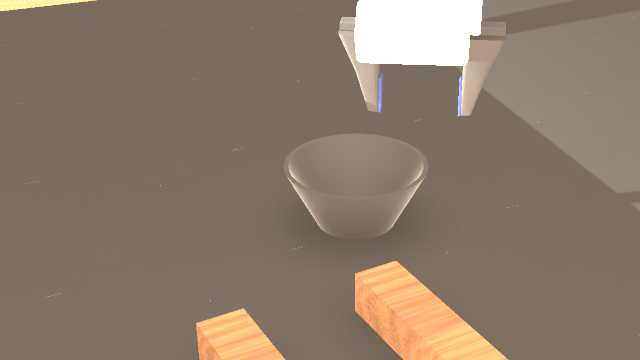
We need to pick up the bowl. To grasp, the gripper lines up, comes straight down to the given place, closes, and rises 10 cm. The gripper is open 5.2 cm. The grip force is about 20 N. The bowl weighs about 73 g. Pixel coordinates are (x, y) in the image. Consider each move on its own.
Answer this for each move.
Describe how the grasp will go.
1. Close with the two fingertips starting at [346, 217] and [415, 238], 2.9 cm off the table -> A finger hits the bowl on the way in.
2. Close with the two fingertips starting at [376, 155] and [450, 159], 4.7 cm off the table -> The fingers miss it, and close on air.
